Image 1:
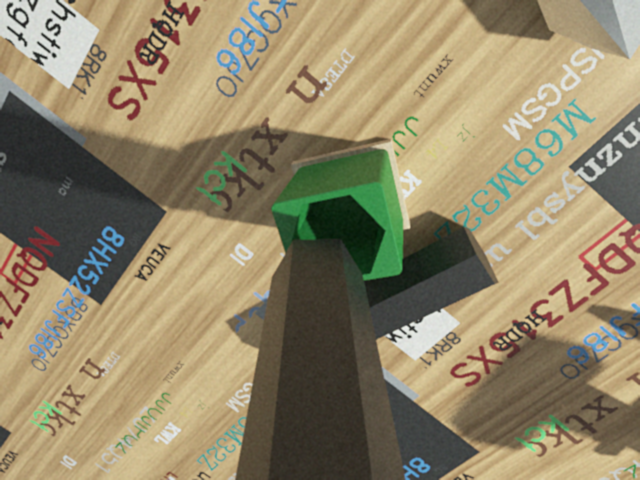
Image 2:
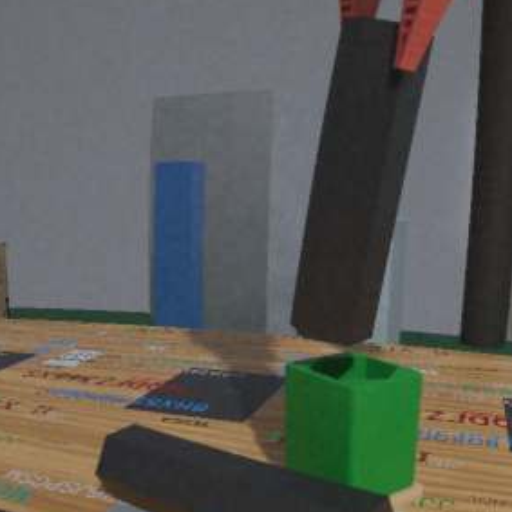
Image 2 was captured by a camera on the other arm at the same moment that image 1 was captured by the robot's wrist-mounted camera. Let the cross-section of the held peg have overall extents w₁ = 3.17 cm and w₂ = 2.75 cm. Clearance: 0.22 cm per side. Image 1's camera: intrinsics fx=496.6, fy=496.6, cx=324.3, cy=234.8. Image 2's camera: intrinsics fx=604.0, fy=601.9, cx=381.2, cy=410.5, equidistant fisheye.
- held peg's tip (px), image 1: [317, 275]
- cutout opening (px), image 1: [336, 239]
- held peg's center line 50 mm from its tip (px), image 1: [318, 361]
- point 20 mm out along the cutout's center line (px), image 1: [328, 264]
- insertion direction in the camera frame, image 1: [0.16, -0.40, 0.90]
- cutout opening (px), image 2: [353, 367]
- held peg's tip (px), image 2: [330, 330]
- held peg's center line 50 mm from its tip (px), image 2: [354, 201]
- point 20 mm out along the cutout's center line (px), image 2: [355, 316]
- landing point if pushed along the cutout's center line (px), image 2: [329, 366]
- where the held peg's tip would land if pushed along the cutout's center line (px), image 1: [323, 258]

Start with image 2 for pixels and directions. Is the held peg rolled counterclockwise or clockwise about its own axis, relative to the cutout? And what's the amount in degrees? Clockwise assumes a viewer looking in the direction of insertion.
clockwise, 14.6°

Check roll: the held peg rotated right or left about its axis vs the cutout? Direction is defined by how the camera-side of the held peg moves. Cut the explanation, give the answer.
left

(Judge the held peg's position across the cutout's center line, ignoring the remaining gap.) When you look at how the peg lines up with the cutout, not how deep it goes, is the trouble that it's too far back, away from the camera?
Yes

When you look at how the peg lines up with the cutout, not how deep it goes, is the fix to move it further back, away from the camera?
No

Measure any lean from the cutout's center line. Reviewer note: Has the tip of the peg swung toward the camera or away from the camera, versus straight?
The tip has swung 7.7° away from the camera.

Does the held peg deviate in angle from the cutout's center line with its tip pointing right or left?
left

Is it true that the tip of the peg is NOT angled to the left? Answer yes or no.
no

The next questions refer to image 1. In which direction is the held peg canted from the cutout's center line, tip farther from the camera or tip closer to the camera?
farther
